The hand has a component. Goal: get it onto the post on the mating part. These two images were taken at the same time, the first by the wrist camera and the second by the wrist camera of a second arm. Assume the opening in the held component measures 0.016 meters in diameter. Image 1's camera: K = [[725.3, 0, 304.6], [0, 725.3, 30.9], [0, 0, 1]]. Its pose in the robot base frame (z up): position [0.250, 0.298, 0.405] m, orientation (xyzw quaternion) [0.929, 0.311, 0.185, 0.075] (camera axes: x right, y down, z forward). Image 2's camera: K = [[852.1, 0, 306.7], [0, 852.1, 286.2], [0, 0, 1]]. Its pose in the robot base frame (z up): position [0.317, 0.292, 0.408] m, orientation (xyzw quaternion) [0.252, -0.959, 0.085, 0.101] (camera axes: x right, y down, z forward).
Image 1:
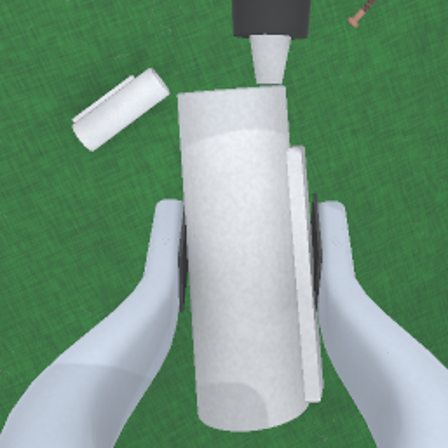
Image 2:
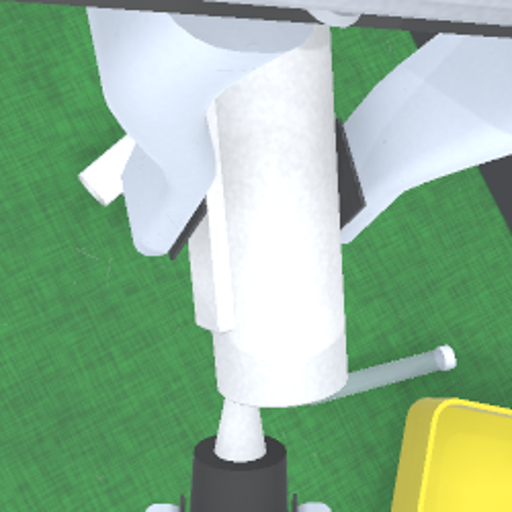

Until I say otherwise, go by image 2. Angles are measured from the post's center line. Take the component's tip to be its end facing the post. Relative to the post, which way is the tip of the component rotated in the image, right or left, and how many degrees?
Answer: Right, 6 degrees

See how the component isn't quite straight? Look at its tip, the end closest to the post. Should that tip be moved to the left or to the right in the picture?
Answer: Left

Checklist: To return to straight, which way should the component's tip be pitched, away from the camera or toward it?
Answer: The tip should be pitched 2° toward the camera.

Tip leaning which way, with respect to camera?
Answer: Away from the camera.

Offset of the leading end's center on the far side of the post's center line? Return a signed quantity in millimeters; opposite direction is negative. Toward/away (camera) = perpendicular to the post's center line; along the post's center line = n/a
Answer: +2.8

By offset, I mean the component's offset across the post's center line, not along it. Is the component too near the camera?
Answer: No

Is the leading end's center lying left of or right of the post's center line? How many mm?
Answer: 5.8 mm right

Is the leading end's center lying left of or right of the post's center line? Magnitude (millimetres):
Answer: 5.8 mm right

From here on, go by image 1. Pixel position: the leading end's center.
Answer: (231, 89)

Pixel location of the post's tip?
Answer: (269, 84)

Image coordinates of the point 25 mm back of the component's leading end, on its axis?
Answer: (242, 235)

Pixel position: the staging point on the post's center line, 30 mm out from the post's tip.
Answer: (264, 260)

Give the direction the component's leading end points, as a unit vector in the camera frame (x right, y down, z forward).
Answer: [-0.08, -0.99, 0.08]

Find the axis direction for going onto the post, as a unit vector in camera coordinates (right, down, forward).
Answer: [0.02, -0.99, 0.10]

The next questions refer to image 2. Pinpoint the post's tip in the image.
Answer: (241, 395)

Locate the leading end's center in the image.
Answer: (282, 382)

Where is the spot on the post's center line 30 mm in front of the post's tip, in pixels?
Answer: (245, 181)

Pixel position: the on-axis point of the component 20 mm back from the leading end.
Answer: (272, 246)

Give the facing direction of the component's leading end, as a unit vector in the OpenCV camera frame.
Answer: [0.06, 0.96, 0.27]

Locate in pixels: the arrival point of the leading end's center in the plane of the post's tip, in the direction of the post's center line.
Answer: (282, 389)

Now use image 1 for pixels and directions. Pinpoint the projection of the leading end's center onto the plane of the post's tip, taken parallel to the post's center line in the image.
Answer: (231, 83)
